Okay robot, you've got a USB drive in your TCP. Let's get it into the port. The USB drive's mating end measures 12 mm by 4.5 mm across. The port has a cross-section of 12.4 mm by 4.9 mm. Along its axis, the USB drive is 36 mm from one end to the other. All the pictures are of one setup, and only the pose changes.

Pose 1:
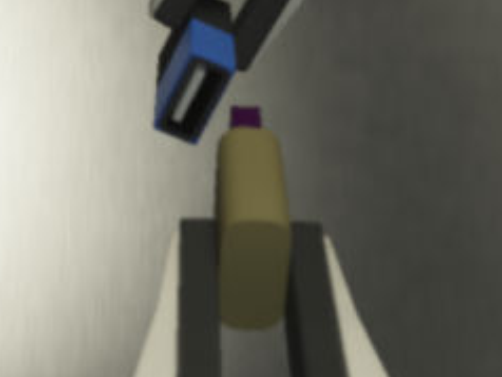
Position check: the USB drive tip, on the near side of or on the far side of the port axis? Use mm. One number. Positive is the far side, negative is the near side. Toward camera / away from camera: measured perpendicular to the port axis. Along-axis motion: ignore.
2.3
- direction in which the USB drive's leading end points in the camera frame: [-0.02, -0.56, 0.83]
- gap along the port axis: 9.8 mm

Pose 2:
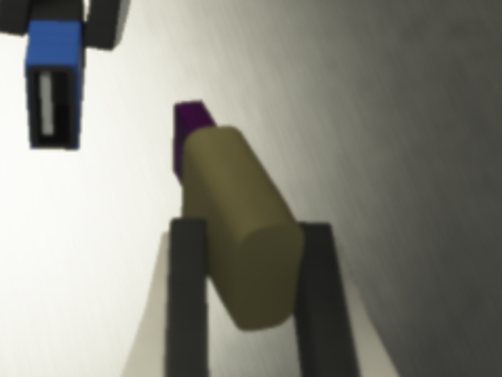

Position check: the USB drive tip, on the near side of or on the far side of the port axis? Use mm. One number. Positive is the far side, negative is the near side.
3.7
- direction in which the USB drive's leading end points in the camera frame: [-0.31, -0.59, 0.75]
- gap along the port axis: 0.7 mm

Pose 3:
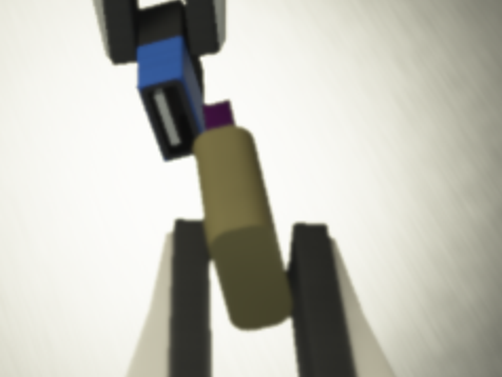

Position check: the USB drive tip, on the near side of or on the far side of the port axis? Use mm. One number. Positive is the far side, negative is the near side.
-2.3
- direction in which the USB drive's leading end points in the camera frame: [-0.09, -0.60, 0.80]
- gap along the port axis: 8.1 mm

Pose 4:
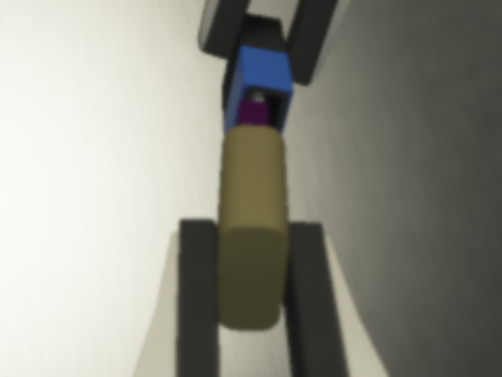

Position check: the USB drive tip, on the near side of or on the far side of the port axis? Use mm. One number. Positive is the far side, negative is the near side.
-0.7
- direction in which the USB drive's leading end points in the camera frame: [0.03, -0.60, 0.80]
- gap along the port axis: 2.4 mm
